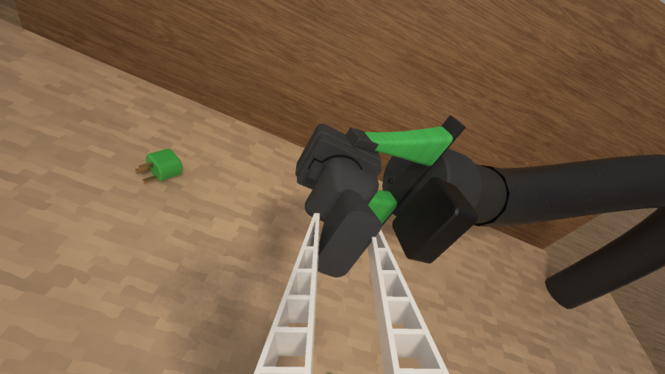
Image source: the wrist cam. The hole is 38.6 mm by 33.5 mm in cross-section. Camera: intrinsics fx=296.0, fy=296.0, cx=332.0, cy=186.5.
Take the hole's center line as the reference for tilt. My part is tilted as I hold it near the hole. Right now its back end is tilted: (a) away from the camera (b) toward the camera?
b
